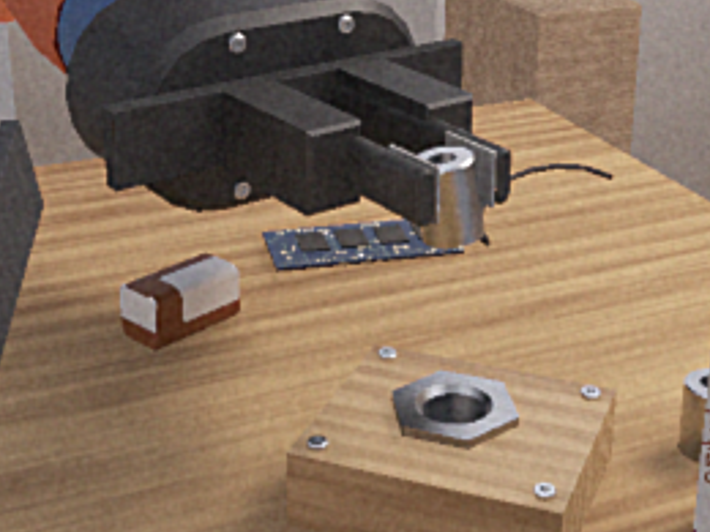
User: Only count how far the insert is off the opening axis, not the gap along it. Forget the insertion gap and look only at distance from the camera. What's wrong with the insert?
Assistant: Too far from the camera.

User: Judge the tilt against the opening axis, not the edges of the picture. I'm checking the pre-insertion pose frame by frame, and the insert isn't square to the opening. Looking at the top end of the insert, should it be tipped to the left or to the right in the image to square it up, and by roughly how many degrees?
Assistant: To the right, about 10°

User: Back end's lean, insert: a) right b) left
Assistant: b

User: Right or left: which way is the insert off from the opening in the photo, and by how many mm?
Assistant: Left, 1 mm

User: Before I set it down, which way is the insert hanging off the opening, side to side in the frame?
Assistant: Left
